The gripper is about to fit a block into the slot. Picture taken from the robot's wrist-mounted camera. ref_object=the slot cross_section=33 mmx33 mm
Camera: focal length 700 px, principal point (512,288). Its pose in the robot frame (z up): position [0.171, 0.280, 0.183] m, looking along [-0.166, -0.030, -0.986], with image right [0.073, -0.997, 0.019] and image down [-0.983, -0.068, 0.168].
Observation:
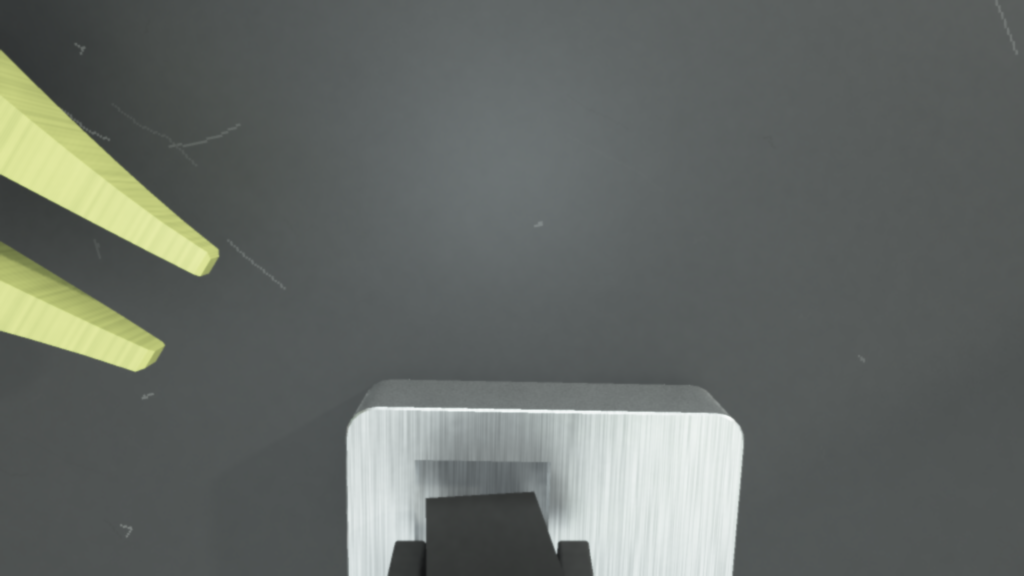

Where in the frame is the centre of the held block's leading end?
(480,545)

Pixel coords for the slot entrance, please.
(481,524)

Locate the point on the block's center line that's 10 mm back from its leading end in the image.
(484,568)

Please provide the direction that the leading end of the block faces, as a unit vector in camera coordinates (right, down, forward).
[-0.13, -0.16, 0.98]

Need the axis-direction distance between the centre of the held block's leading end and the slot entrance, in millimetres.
4.6 mm

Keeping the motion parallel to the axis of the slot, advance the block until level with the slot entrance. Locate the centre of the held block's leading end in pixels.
(481,535)

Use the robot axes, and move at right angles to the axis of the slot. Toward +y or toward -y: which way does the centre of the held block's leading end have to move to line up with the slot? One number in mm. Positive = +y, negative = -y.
0.1

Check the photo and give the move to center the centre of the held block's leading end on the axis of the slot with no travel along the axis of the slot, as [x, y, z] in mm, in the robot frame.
[2.9, 0.1, 0.0]

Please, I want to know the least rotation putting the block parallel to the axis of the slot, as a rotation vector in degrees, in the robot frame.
[-6, -1, 0]

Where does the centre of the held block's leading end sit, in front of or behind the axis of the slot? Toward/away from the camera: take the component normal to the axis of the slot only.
Behind

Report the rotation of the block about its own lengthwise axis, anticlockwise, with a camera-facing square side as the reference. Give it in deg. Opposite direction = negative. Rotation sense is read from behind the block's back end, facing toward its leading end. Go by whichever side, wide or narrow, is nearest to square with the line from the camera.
-8.1

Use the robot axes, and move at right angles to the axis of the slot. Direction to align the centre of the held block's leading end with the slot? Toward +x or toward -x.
+x

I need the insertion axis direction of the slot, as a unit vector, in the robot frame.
[0.00, 0.00, -1.00]

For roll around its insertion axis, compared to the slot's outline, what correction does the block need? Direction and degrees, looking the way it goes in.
Clockwise 1.5°

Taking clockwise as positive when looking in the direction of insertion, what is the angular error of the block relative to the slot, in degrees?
-1.5°
